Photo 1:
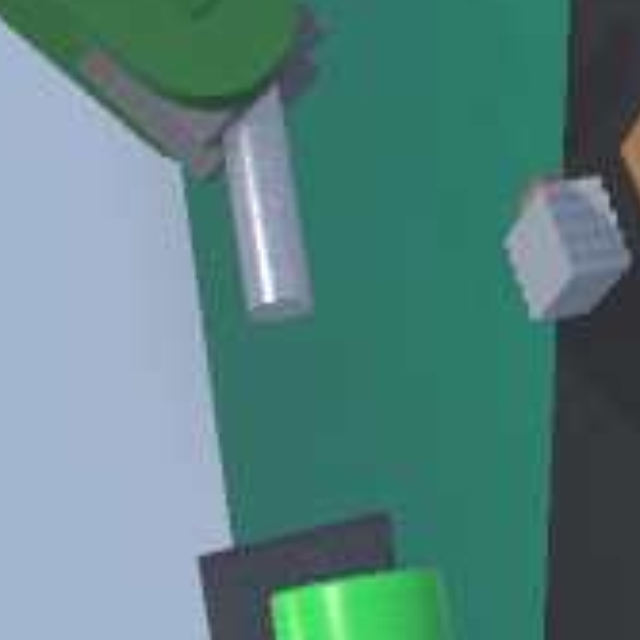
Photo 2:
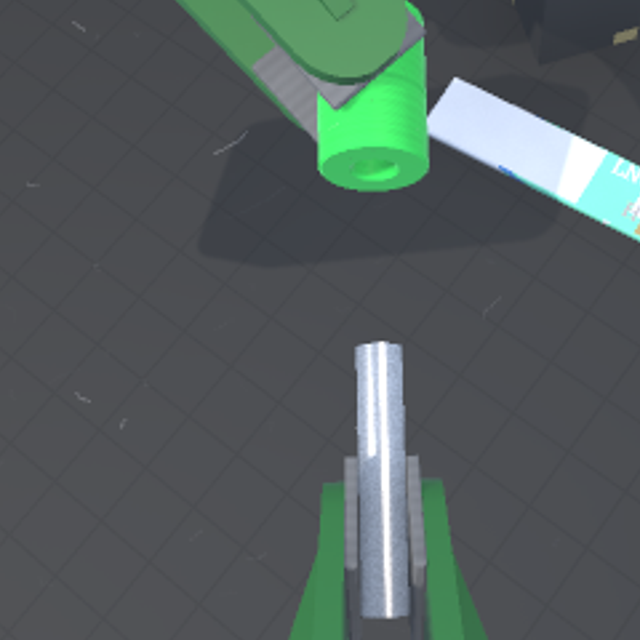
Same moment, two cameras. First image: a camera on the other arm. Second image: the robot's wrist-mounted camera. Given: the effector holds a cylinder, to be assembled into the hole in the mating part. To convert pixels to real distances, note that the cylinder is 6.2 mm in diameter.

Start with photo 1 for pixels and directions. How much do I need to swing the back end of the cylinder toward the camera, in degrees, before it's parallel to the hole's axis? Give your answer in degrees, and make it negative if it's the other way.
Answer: 0
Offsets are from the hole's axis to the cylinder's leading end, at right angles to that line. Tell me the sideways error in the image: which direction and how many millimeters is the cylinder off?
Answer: Left, 3.0 mm
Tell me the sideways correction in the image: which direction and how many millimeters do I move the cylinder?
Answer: Right, 3.0 mm
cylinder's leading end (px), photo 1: (280, 309)
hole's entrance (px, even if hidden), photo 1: (355, 582)
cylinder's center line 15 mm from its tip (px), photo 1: (257, 162)
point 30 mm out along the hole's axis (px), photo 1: (307, 279)
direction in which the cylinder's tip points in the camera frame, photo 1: [0.16, 0.98, -0.10]
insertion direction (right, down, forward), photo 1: [0.16, 0.98, -0.11]
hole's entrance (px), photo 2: (374, 170)
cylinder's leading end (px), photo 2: (378, 347)
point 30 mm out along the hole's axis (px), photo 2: (379, 371)
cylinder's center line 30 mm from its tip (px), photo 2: (384, 572)
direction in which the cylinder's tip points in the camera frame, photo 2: [-0.03, -0.99, 0.17]
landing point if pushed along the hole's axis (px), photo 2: (374, 161)
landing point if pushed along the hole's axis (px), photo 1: (323, 587)
